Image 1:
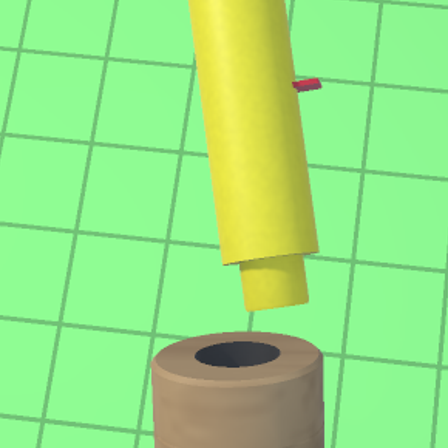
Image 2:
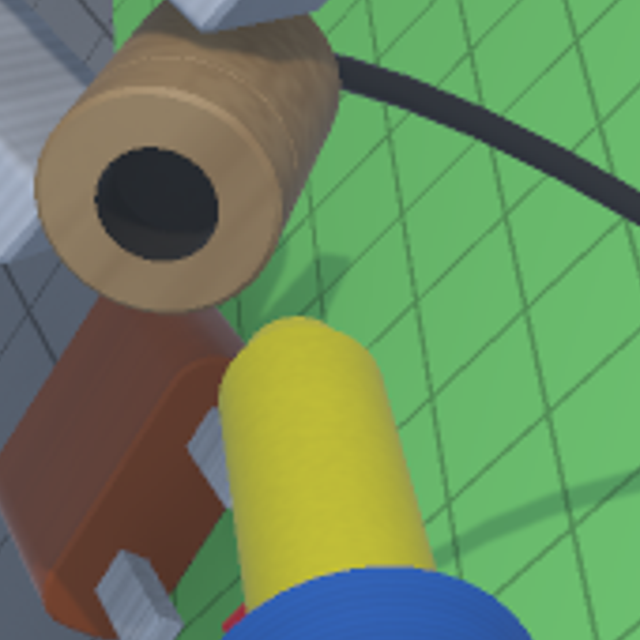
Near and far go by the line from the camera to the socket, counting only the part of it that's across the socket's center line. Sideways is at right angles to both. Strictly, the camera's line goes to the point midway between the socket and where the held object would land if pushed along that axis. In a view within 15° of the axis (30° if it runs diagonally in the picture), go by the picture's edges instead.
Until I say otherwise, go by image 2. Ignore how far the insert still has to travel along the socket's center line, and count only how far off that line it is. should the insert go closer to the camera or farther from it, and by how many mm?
closer to the camera, 5.0 mm
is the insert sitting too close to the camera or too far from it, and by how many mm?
too far from the camera, 5.0 mm
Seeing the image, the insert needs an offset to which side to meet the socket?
The left
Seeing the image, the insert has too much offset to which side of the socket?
The right
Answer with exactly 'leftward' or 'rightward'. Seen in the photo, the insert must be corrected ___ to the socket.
leftward
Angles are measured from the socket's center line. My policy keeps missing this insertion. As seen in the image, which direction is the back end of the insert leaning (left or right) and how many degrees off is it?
Right, 14 degrees
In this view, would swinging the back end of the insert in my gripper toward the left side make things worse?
No
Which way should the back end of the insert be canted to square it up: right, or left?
It should be canted left.
